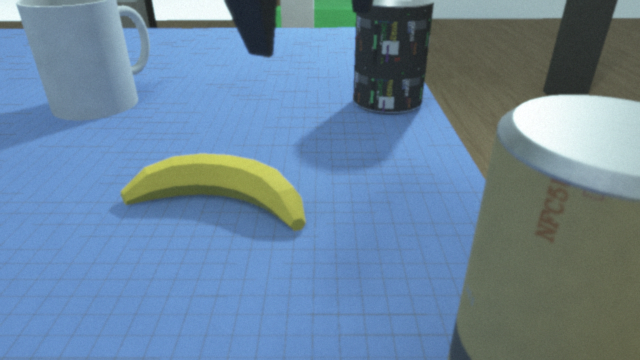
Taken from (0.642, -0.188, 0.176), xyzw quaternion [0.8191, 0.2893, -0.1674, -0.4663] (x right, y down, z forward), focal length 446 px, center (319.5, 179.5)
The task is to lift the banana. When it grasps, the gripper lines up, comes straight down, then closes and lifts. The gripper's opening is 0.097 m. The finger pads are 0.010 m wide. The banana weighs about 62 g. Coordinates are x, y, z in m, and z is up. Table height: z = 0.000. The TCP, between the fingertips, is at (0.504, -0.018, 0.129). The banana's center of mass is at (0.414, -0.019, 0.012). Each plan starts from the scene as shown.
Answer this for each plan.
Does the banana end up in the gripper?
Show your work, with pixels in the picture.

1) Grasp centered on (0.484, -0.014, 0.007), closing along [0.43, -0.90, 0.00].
Open fingertips: (277, 270) and (319, 182)
Their height above the table: 0.007 m
Way in: clear.
The fingers overlap it by 0.007 m from their tips.
They only catch its edge, so the first finger pushes it aside.
Answer: No.

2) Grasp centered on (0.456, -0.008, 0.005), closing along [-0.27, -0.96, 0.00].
Open fingertips: (210, 228) and (333, 182)
Their height above the table: 0.005 m
Way in: clear.
The fingers overlap it by 0.019 m from their tips.
Width at the pads: 0.027 m
Once gripped, the pads press on it about 10° from head-on.
Weight: about 62 g
Center of mass: (222, 182), 0.044 m horizontally from the middle of where it's gripped
The pads can hold that.
Answer: Yes.

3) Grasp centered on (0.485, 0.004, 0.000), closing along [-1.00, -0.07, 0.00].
Open fingertips: (265, 195) and (384, 243)
Their height above the table: 0.000 m
Way in: a finger hits the banana at (257, 166).
Answer: No.

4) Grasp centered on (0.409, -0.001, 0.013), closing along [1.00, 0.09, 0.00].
Open fingertips: (191, 152) and (288, 187)
Their height above the table: 0.013 m
Way in: a finger hits the banana at (284, 178).
Answer: No.

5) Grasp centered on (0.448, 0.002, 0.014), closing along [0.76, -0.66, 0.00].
Open fingertips: (271, 151) and (284, 222)
Their height above the table: 0.014 m
Way in: clear.
The fingers overlap it by 0.011 m from their tips.
They meet a corner or a slope.
That's too steep for friction to hold.
Answer: No.

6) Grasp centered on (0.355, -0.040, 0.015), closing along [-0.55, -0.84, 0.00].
Open fingertips: (78, 175) and (214, 155)
Their height above the table: 0.015 m
Way in: clear.
Between the pads: nothing. They close 0.001 m to the side of it.
Answer: No.
